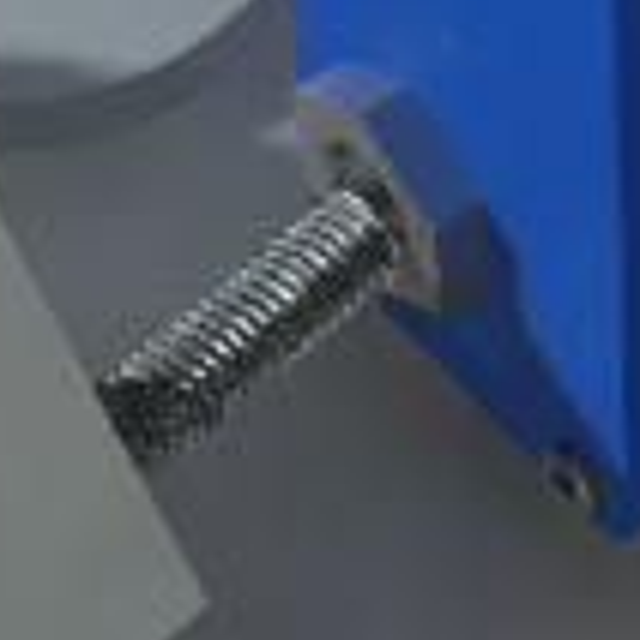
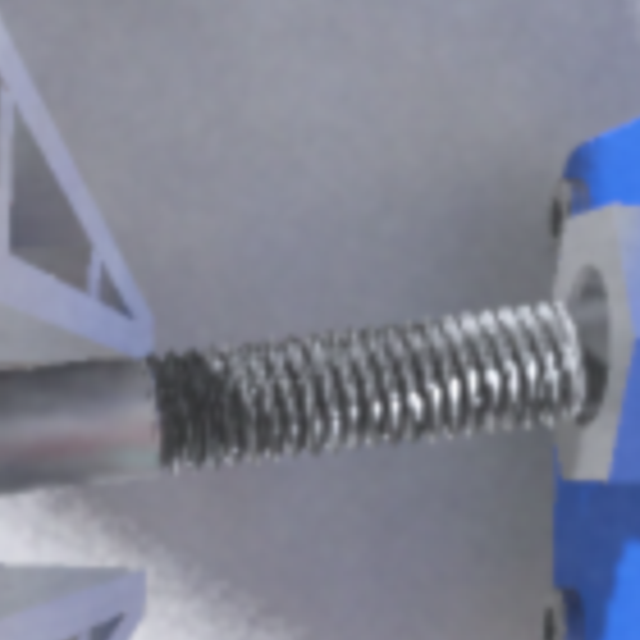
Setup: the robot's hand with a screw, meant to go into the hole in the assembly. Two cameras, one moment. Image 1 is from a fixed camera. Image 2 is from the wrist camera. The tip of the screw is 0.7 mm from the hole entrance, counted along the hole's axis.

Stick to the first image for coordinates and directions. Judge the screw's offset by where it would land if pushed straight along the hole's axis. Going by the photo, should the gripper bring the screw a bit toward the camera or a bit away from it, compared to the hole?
A bit toward the camera, 1 mm.
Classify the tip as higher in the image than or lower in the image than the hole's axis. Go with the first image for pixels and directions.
Lower
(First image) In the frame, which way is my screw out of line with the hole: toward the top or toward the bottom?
bottom
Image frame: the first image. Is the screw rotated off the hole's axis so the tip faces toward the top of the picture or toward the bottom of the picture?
Up
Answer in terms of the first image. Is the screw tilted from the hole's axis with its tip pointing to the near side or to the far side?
Far side
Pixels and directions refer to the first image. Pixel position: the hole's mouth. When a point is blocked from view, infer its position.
[366, 202]
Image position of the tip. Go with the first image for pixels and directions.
[367, 232]
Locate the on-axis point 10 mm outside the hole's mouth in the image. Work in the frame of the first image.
[253, 271]
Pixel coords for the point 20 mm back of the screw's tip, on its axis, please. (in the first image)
[166, 395]
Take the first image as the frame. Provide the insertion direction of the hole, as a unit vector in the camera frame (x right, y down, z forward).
[0.78, -0.45, 0.42]
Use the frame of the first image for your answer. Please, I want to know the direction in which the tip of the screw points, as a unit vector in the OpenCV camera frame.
[0.68, -0.53, 0.51]
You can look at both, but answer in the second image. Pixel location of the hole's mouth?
[586, 345]
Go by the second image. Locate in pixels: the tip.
[566, 361]
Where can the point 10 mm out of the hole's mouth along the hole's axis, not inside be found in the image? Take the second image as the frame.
[431, 340]
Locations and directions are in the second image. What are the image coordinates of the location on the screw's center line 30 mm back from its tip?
[102, 420]
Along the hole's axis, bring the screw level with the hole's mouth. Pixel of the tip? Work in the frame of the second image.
[576, 362]
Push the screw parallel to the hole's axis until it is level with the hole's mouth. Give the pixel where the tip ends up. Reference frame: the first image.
[375, 227]
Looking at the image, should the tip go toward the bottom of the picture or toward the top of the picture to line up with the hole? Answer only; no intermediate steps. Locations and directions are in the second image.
Up
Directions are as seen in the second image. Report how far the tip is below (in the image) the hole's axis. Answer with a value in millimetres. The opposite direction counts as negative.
1
